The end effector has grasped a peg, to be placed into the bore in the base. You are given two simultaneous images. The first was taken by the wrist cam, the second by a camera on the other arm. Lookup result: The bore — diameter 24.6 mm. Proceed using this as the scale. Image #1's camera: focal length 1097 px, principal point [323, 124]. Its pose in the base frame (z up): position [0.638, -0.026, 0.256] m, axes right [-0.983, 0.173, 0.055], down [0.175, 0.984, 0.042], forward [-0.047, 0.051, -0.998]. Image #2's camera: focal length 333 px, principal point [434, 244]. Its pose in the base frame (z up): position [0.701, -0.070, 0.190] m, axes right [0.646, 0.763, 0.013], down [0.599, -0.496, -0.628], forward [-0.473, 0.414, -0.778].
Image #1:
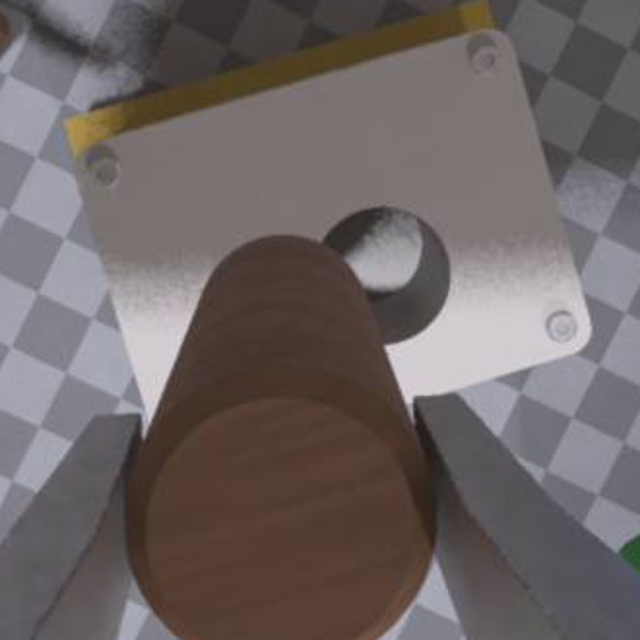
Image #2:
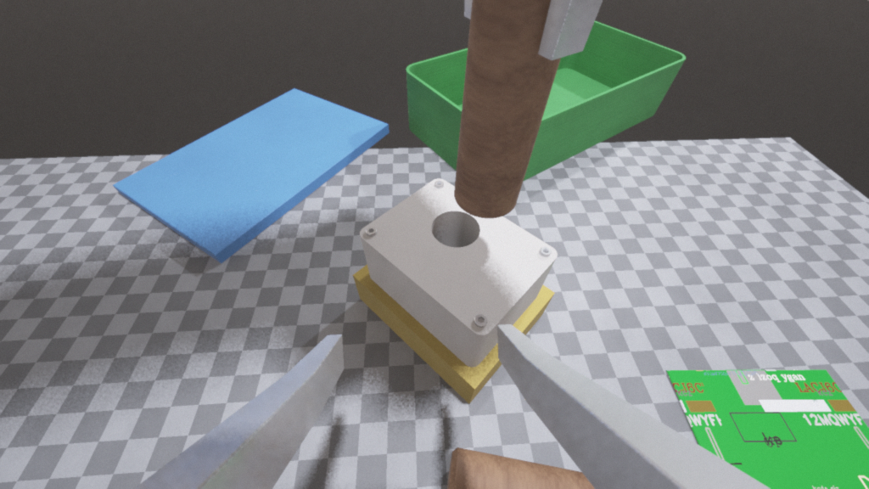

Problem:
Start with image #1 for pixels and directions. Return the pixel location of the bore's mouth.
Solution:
[381, 276]
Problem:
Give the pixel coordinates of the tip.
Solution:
[283, 316]
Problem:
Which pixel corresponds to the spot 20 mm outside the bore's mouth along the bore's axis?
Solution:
[395, 299]
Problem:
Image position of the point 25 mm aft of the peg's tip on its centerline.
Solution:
[283, 361]
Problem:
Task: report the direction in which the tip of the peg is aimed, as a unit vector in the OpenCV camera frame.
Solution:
[-0.03, -0.04, 1.00]
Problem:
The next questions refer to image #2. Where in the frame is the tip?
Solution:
[484, 199]
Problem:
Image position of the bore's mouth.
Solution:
[455, 228]
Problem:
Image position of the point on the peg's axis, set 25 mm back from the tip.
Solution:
[495, 144]
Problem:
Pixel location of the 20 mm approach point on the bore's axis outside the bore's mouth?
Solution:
[458, 199]
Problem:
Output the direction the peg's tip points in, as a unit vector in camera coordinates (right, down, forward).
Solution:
[-0.02, 0.61, 0.79]
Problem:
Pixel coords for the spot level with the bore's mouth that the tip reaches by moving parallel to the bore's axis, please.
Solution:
[474, 253]
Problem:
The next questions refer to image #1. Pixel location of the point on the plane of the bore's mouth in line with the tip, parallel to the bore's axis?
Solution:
[279, 273]
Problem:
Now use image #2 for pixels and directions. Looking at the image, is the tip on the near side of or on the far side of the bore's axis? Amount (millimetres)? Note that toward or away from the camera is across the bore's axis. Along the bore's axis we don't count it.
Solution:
14.3 mm to the near side
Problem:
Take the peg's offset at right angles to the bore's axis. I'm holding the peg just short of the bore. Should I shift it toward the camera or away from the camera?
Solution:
I should shift it away from the camera.
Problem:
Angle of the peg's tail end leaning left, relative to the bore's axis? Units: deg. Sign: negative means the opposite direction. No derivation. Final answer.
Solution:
-0.8
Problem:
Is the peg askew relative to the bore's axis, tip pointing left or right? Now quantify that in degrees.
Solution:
0.8° left
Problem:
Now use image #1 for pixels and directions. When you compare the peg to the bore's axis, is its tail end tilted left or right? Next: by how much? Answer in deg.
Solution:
1.2° left
